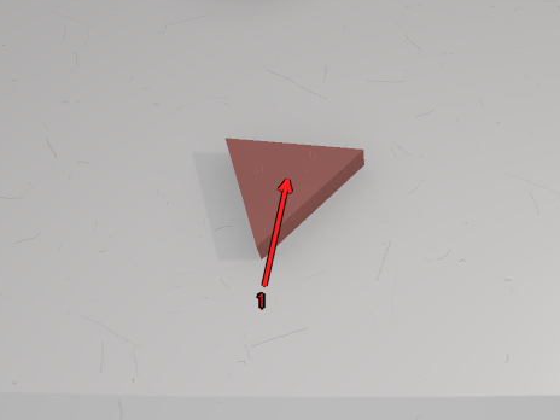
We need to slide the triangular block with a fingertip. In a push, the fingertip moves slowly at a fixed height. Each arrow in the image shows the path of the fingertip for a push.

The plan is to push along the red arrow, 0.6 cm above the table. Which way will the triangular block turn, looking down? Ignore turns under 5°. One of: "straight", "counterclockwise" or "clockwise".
clockwise
